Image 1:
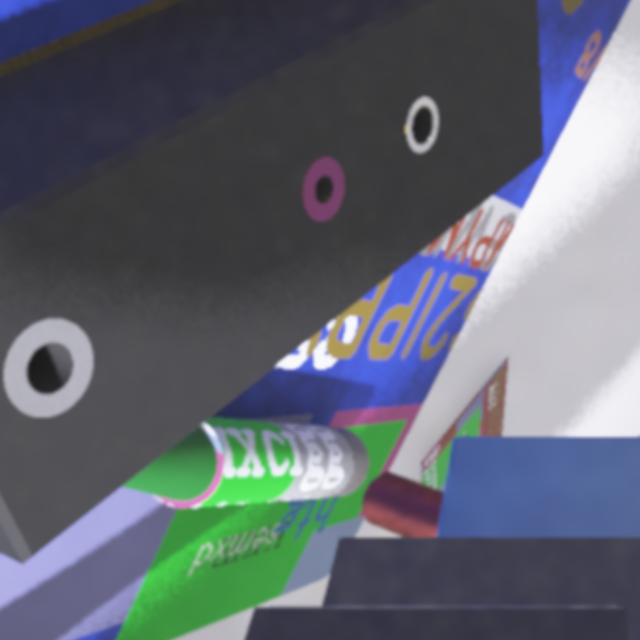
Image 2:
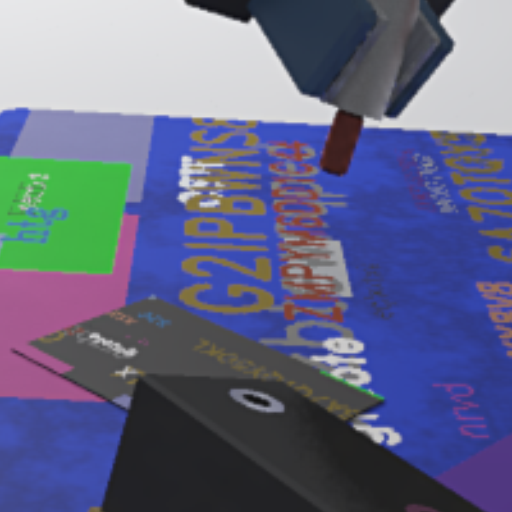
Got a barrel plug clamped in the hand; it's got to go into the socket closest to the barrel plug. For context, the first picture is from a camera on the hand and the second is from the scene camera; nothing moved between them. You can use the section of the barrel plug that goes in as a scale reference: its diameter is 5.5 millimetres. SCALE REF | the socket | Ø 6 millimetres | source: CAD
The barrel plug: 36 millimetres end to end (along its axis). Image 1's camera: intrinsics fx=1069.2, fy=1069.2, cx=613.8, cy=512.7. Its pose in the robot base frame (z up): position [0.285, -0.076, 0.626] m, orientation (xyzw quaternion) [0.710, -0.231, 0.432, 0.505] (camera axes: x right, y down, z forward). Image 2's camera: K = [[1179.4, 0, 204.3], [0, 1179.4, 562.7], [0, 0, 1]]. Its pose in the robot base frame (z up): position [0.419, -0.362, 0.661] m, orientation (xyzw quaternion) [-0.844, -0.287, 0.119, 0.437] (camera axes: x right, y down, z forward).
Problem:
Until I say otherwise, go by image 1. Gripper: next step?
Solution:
It's lined up and straight, so slide it straight in.

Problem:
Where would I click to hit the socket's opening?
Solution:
(50, 368)

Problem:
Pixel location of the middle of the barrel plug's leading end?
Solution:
(374, 495)

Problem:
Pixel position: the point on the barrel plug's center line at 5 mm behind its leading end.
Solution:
(416, 511)

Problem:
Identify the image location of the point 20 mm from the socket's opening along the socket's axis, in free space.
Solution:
(185, 420)

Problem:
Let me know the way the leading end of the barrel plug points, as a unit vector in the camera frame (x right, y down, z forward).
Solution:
[-0.89, -0.32, 0.33]

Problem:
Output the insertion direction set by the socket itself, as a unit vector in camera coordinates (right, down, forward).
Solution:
[-0.89, -0.32, 0.33]

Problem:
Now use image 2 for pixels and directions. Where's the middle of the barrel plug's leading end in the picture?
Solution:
(331, 173)

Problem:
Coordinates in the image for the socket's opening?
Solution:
(257, 400)

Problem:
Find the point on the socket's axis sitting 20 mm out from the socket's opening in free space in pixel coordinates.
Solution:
(288, 303)

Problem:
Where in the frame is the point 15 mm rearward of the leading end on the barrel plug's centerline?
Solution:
(359, 87)

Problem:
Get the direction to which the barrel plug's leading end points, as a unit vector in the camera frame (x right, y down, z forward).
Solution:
[-0.29, 0.86, 0.42]

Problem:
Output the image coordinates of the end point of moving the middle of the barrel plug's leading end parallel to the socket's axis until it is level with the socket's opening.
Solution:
(256, 400)

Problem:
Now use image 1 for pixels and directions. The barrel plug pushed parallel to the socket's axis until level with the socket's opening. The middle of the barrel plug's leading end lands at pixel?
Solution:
(49, 369)

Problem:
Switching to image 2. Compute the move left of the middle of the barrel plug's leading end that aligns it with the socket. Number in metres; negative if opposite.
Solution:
-0.0001

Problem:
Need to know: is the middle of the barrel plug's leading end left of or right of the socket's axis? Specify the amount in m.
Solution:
0.0001 m left
